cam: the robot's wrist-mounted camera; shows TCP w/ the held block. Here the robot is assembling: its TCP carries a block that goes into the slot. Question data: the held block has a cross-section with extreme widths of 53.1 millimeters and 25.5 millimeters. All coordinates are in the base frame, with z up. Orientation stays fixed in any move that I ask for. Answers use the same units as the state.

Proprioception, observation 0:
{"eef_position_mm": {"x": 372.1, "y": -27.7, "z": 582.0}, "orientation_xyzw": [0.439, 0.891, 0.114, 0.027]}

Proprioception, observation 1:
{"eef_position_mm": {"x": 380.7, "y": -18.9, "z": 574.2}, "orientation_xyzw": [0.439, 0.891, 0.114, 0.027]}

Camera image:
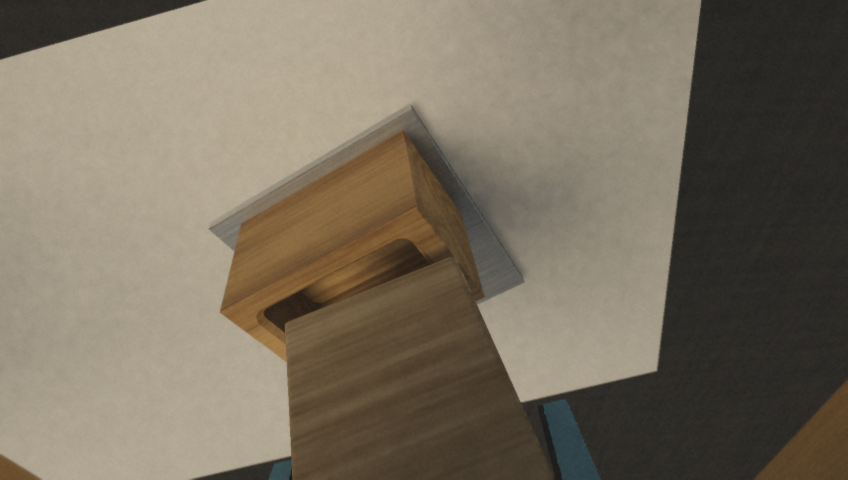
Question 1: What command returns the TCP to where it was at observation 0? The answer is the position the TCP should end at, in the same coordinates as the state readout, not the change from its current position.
{"x": 372.1, "y": -27.7, "z": 582.0}

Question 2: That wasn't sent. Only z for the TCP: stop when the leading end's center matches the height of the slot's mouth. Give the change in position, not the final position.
{"x": 0.0, "y": 0.0, "z": -13.2}
